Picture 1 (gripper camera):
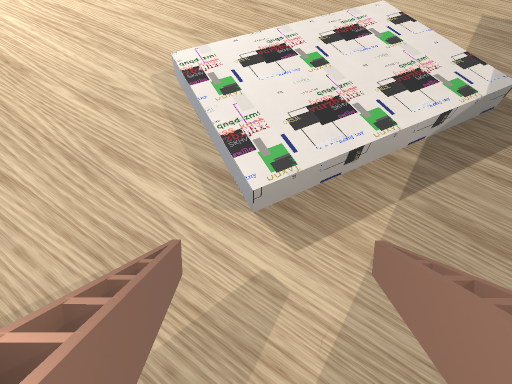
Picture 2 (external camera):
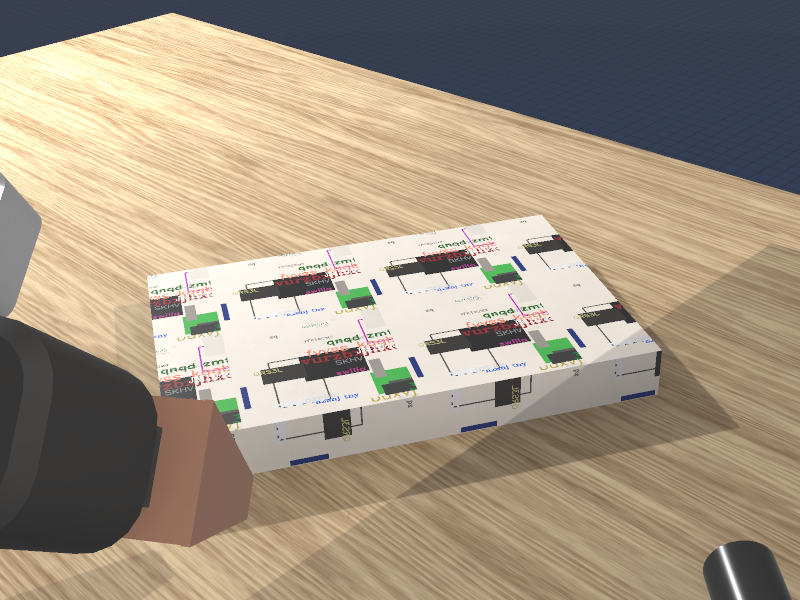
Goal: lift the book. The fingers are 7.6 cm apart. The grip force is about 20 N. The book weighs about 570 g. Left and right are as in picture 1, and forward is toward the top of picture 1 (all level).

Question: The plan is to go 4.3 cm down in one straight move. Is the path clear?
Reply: No.
